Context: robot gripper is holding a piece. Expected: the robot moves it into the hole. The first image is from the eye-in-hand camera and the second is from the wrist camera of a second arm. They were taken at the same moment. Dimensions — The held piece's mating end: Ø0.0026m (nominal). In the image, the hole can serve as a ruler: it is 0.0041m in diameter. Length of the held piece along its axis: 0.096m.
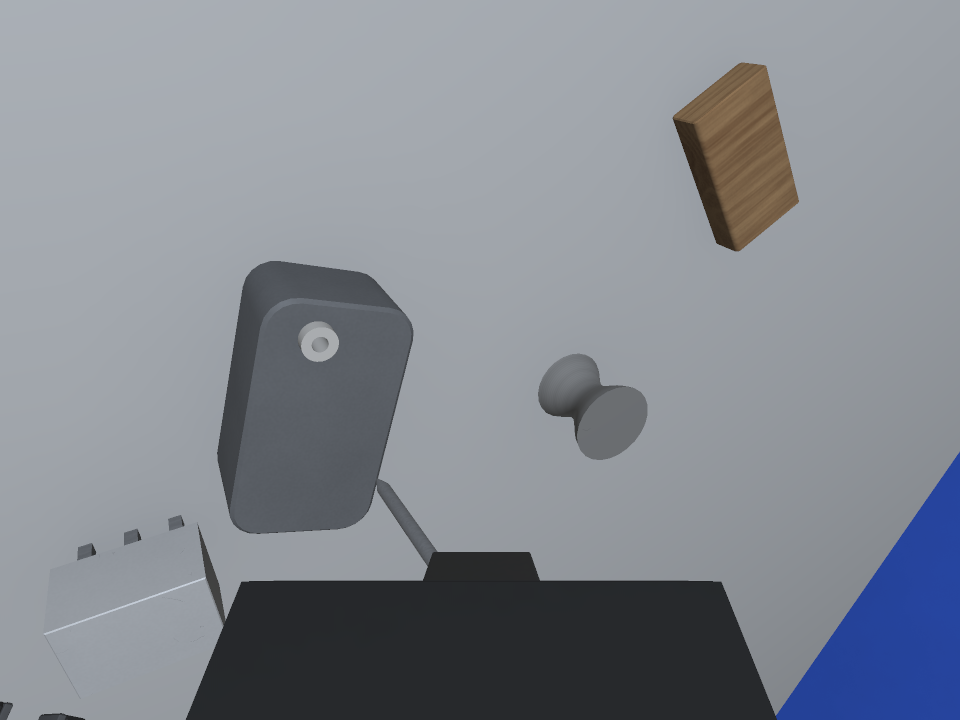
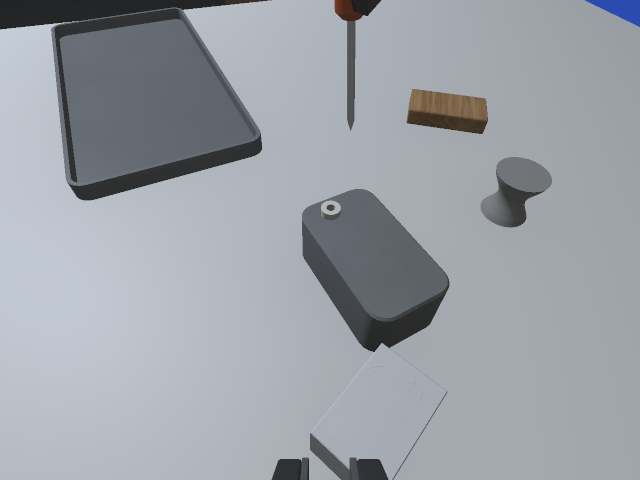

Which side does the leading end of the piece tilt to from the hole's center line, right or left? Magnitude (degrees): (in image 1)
Left, 4°

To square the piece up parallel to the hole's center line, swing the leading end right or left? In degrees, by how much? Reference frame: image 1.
Right, 4°

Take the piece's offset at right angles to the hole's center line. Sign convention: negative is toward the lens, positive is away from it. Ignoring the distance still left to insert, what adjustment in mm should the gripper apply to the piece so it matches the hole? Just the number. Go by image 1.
-7.0

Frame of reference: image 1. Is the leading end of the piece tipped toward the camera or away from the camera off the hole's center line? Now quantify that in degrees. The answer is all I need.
Away, 6°

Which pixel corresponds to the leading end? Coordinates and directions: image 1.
[377, 479]

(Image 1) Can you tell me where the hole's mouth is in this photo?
[320, 344]

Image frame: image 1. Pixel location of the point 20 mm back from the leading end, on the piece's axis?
[415, 534]

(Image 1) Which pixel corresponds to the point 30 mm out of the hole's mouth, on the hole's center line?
[355, 405]

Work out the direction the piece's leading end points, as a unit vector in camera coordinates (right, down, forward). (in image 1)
[-0.44, -0.32, 0.84]

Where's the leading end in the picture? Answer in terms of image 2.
[350, 130]

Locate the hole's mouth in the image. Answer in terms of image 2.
[330, 207]

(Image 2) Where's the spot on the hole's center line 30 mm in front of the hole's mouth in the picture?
[334, 154]

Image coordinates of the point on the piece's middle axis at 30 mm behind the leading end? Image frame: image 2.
[351, 38]

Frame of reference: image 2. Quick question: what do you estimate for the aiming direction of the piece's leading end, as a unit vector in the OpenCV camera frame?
[0.05, 0.71, 0.70]

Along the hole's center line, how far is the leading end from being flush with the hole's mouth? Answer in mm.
45.1 mm

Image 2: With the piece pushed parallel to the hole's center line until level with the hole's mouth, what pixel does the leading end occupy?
[342, 217]

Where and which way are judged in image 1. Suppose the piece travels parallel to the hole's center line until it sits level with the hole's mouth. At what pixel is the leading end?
[320, 373]

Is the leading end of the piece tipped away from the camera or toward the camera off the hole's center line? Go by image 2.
Toward

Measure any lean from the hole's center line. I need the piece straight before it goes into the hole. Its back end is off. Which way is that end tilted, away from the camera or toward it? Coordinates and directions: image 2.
Away from the camera.
